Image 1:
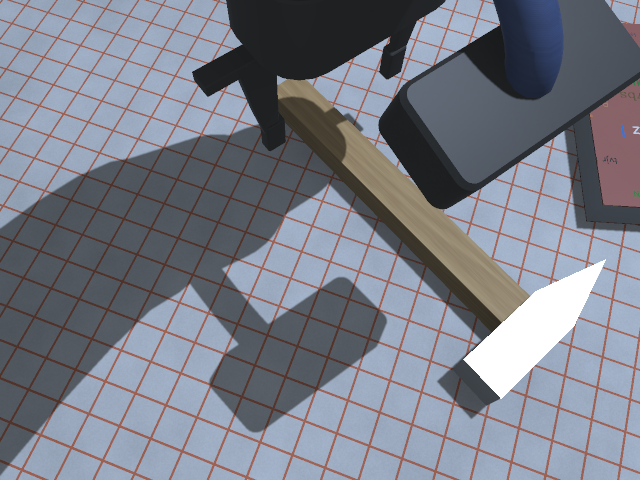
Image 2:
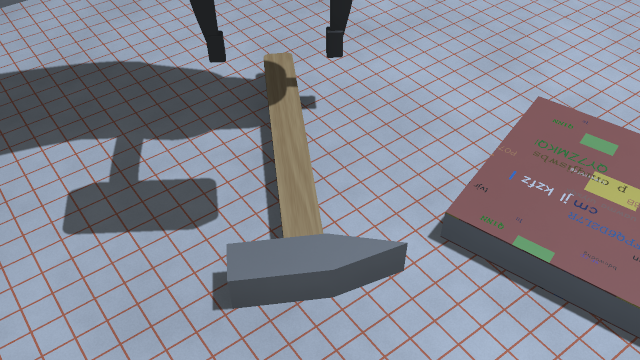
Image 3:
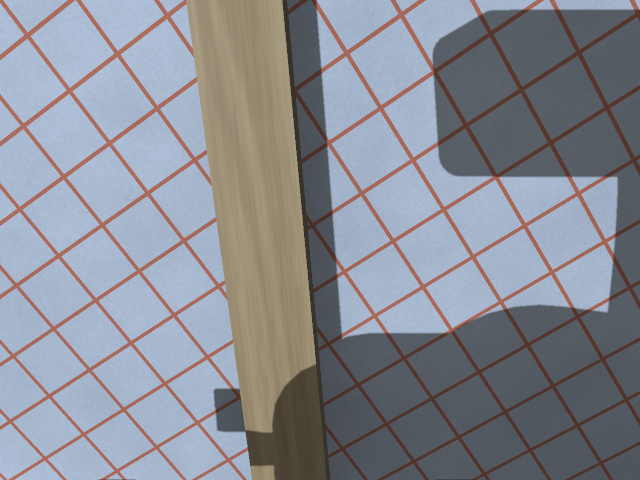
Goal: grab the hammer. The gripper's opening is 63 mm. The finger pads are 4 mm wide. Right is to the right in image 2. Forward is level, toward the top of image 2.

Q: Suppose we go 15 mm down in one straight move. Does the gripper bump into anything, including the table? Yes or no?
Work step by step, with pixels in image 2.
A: Path of the gripper's tip: (276, 57) to (277, 77)
Height above the table: 42 mm to 27 mm
Nothing is in the way.
Answer: No
